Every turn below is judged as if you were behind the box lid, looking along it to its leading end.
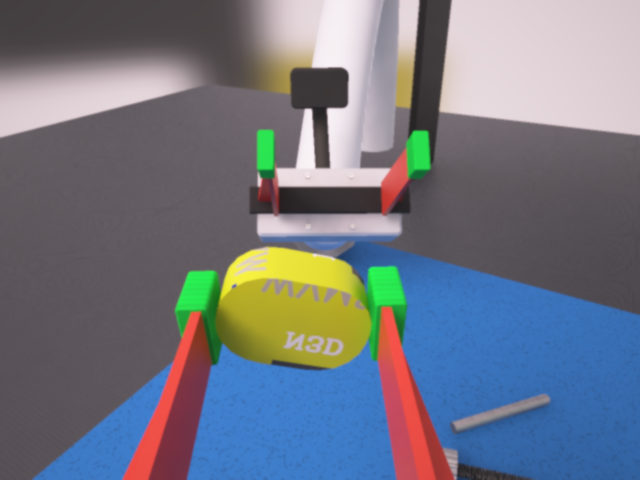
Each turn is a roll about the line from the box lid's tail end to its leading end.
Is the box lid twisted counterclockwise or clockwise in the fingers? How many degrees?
Clockwise, 14°
